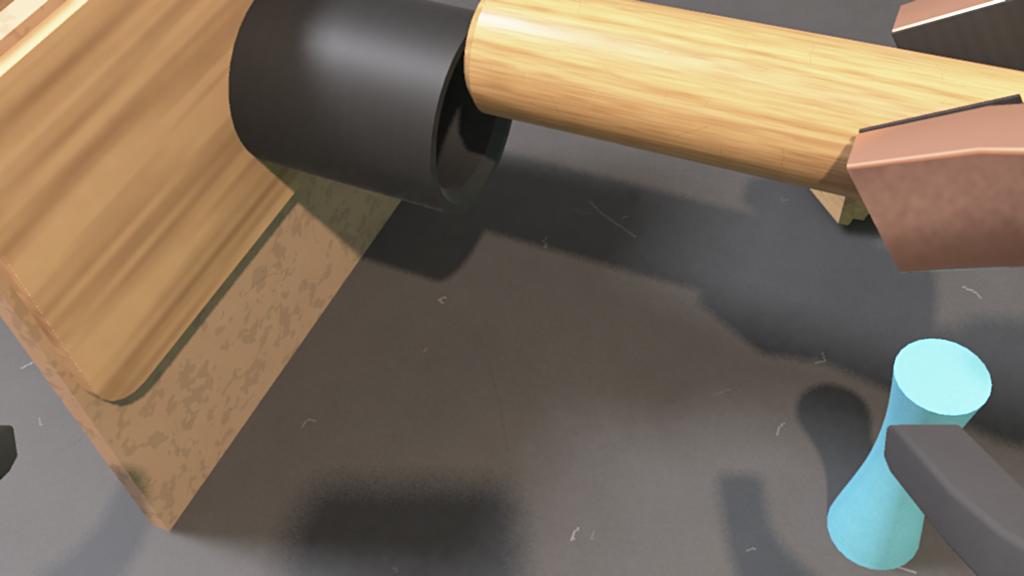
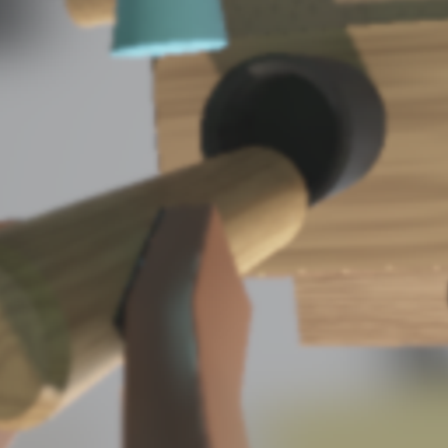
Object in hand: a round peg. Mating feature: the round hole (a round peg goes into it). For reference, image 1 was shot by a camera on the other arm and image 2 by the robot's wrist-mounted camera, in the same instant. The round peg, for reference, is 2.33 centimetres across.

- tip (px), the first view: [489, 44]
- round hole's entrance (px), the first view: [477, 116]
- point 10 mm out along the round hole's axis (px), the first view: [527, 129]
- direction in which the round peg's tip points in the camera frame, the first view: [-0.91, -0.26, 0.32]
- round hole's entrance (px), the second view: [273, 135]
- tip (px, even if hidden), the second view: [259, 198]
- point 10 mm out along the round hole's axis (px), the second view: [259, 138]
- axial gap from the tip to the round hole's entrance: 2 mm
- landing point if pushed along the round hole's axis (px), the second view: [262, 197]
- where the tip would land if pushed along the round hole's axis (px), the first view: [479, 42]

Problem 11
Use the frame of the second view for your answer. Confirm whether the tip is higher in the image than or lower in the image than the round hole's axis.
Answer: lower

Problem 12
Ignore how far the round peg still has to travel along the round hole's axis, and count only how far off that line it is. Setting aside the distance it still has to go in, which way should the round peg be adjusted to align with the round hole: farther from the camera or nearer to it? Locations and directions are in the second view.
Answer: Nearer

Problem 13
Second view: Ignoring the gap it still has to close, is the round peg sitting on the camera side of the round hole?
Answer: No

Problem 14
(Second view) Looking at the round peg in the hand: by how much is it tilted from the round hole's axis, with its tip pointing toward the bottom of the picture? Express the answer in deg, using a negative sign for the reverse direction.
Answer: -1

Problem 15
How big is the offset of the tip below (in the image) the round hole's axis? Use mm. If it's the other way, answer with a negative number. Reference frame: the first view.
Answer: -13

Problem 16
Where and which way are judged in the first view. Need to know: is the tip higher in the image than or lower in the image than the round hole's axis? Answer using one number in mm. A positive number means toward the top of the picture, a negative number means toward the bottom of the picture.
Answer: 13

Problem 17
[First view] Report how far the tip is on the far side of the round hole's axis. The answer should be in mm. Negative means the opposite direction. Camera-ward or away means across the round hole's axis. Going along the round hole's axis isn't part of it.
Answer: -6

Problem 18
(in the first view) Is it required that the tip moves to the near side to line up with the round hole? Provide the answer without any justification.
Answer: no
